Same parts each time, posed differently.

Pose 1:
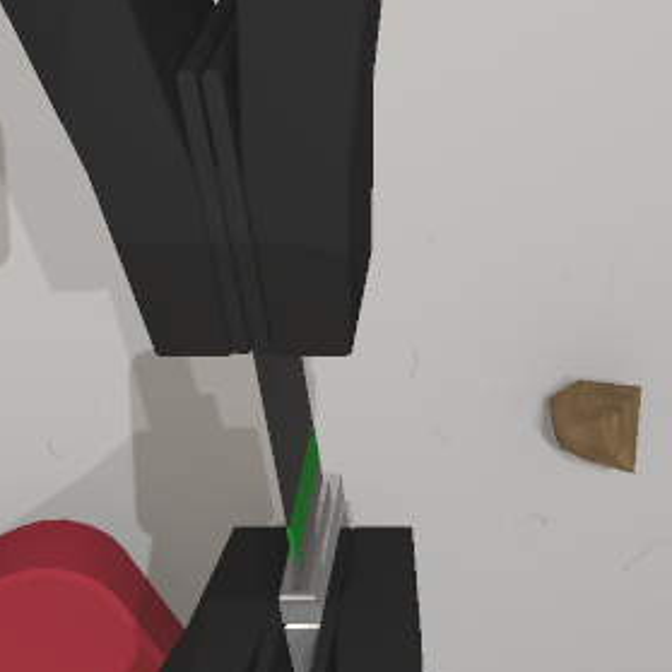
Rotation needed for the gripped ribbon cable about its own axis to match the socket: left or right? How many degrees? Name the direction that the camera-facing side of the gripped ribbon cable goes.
0°
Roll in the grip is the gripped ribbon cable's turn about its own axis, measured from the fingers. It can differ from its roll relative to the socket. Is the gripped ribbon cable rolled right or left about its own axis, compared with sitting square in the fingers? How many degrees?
0°
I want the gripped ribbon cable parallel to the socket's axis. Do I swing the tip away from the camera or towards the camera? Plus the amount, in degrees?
0°
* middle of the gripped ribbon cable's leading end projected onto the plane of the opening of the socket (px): (311,530)
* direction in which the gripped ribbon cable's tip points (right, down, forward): [0.00, 0.73, 0.68]

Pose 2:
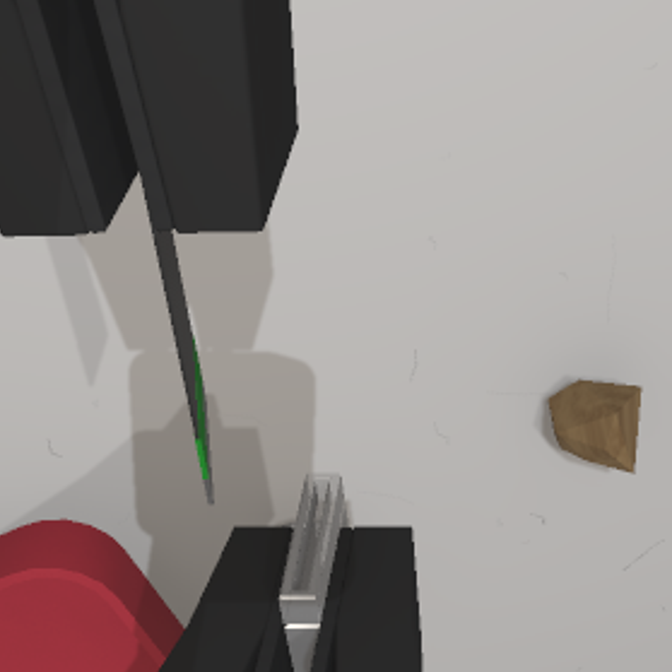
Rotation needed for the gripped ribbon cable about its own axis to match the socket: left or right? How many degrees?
left, 14°
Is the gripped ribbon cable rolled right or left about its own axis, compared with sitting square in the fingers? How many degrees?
right, 14°
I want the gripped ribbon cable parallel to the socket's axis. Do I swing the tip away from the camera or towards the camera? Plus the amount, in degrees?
towards, 1°
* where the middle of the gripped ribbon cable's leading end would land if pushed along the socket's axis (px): (231,547)
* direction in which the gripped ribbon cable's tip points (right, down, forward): [-0.04, 0.72, 0.69]

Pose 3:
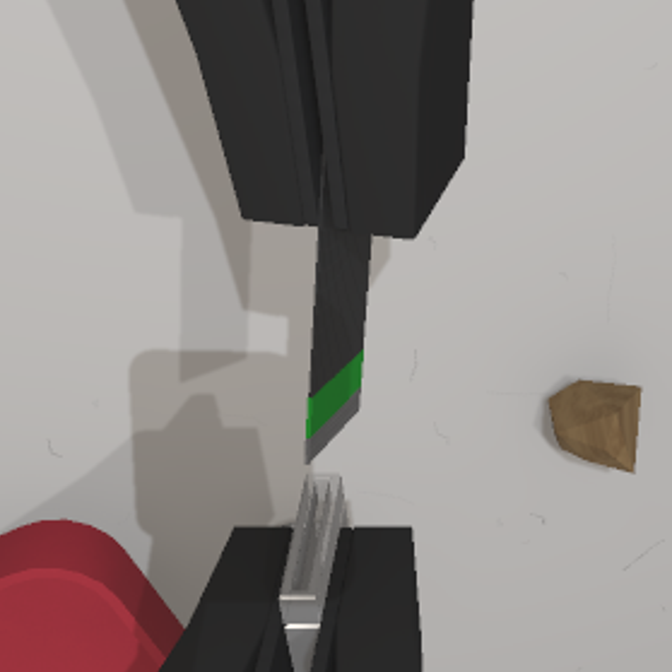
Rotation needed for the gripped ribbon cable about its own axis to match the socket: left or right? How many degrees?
right, 13°
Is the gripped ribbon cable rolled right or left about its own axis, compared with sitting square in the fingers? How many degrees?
right, 1°
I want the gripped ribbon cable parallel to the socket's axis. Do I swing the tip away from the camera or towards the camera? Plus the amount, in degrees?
away, 12°
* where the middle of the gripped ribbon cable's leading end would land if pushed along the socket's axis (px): (335,451)
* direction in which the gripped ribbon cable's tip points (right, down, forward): [-0.14, 0.87, 0.48]

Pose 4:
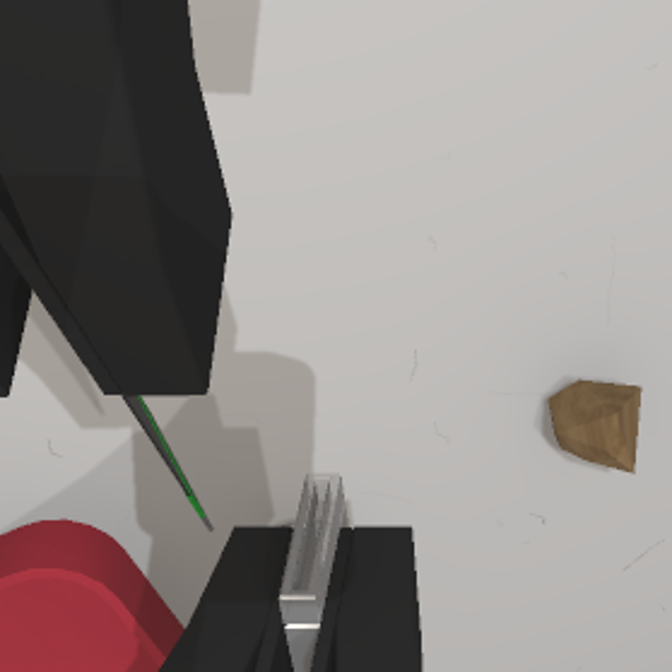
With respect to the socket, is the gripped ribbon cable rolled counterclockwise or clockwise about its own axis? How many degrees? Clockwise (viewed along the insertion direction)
counterclockwise, 31°
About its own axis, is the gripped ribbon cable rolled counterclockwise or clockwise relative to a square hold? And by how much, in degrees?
counterclockwise, 31°
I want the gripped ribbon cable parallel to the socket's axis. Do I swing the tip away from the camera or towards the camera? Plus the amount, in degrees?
towards, 20°
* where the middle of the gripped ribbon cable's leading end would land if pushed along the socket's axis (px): (193,521)
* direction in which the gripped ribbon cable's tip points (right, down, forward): [0.03, 0.44, 0.90]

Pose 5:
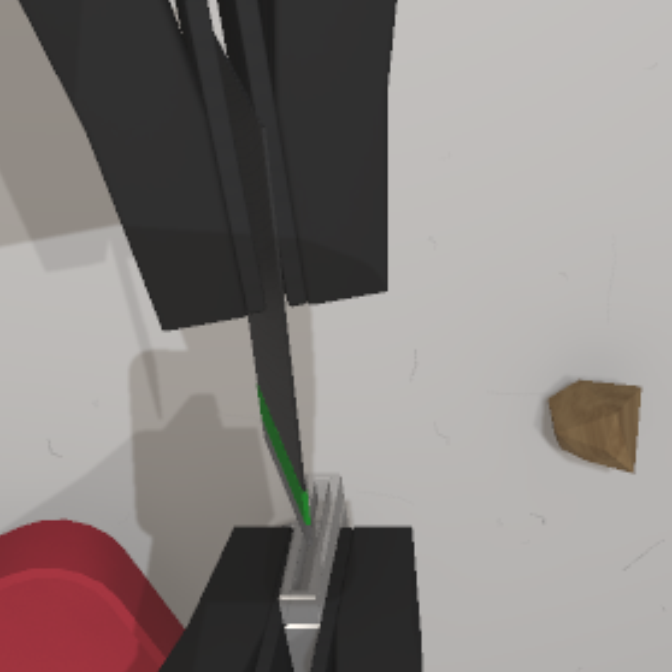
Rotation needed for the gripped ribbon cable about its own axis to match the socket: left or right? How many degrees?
left, 24°
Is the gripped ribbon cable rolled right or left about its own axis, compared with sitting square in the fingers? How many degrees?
right, 5°
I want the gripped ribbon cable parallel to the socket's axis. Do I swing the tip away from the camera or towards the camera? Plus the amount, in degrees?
towards, 6°
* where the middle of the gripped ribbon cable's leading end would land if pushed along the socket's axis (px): (296,534)
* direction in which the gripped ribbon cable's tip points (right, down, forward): [-0.07, 0.67, 0.74]

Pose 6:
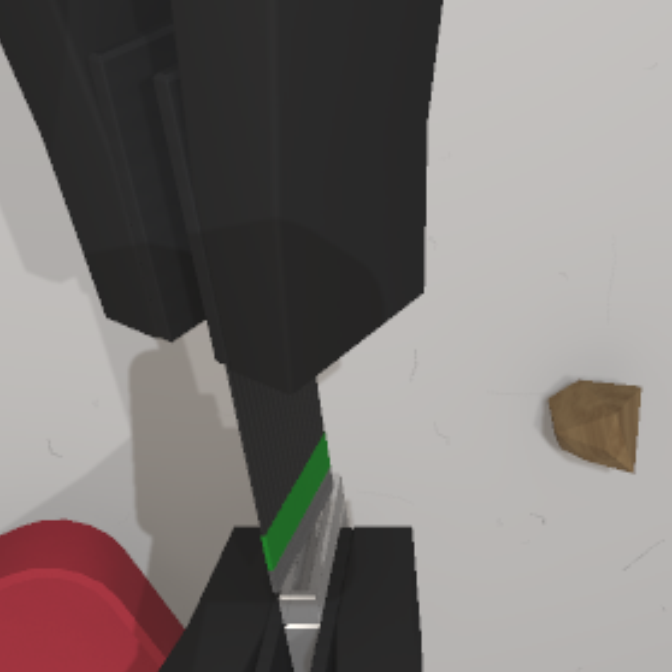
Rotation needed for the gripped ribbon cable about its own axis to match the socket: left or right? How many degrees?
right, 13°
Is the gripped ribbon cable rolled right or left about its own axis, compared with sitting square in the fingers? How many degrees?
right, 19°
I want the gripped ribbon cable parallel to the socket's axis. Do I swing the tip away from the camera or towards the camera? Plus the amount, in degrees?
0°
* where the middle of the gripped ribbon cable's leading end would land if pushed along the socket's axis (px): (306,548)
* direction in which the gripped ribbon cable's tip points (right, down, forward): [0.00, 0.73, 0.68]

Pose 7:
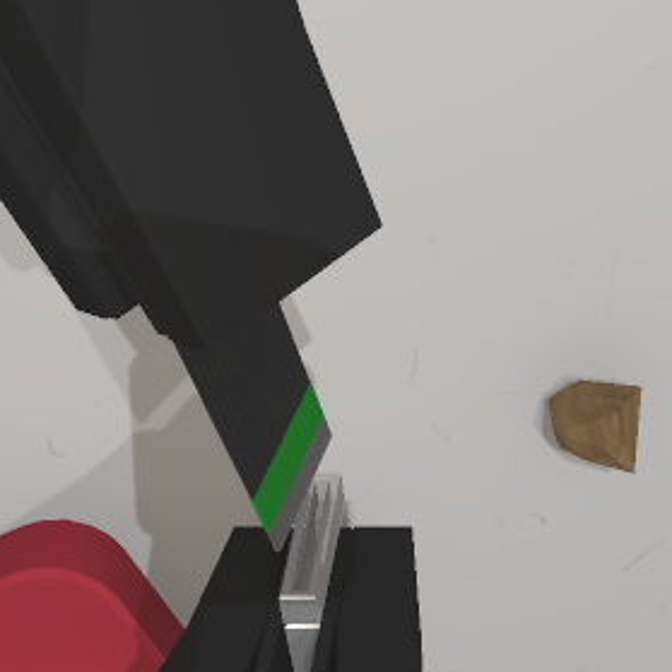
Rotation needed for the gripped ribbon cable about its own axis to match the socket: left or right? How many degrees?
right, 13°
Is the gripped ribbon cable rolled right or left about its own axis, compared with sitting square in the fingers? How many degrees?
right, 29°
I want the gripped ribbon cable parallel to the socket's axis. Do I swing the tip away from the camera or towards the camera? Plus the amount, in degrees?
towards, 4°
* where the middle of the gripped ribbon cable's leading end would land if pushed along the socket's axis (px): (312,530)
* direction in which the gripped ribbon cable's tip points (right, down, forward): [0.15, 0.65, 0.74]

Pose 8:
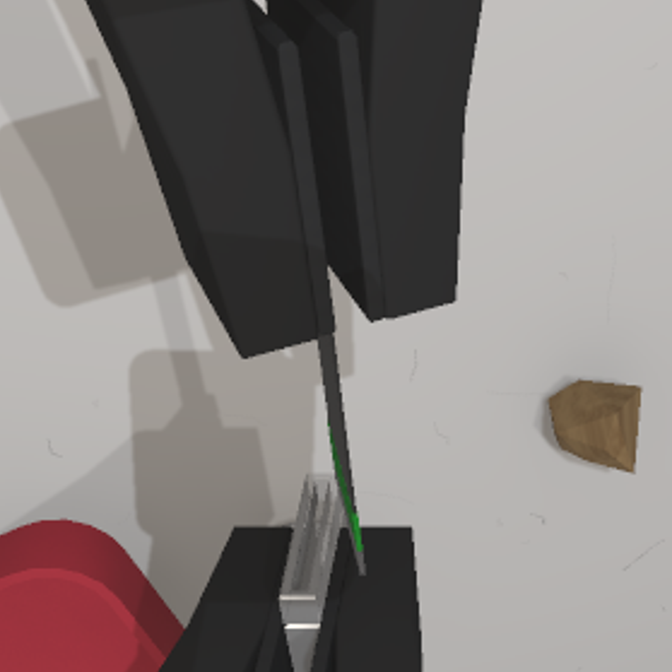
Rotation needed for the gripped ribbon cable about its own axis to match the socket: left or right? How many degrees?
left, 16°
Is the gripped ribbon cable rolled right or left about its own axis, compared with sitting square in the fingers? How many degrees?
left, 11°
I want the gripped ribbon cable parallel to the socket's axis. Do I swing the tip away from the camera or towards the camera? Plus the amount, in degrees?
away, 3°
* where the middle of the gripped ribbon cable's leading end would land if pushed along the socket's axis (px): (352,541)
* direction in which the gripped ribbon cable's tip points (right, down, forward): [0.00, 0.77, 0.64]
